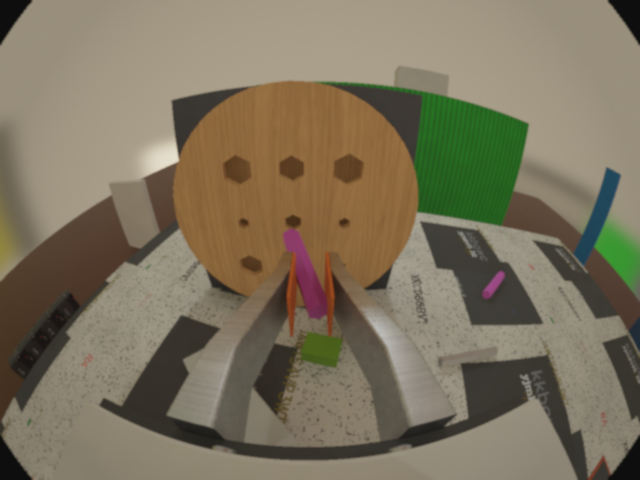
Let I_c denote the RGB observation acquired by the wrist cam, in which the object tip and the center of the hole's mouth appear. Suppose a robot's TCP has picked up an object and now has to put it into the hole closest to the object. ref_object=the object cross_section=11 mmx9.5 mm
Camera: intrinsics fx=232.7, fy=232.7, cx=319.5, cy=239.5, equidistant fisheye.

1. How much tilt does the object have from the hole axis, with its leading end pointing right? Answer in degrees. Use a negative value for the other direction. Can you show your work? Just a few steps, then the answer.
Leading end at (290, 235)
50 mm back along its center line: (314, 298)
If it were straight, that would be at (282, 295)
The difference has a component of 31.8 px right
At about 2.21 px/mm, that's 31.8 / 2.21 = 14.4 mm
Its tail end leans asin(14.4 / 50) = 17° that way, so its leading end points left
Answer: -17
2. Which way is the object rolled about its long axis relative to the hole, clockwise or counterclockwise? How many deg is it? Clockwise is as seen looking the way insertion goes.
0 degrees
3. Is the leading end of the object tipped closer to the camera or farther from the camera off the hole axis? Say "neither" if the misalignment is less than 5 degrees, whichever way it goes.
neither
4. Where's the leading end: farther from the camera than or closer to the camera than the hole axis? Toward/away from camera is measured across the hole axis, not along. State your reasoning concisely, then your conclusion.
Leading end at (290, 235), hole at (293, 223)
Gap along the axis ≈ 20.7 mm
Pushed straight in, it lands at (293, 220)
Its miss has a component of 3.2 px closer to the camera
Scale that way ≈ 1.26 px/mm
Offset = 3.2 / 1.26 = 2.5 mm
Answer: closer
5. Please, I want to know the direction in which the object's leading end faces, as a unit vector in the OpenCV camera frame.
[-0.31, -0.59, 0.75]
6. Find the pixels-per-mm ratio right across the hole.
1.4
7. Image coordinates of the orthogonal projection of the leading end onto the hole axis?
(290, 239)
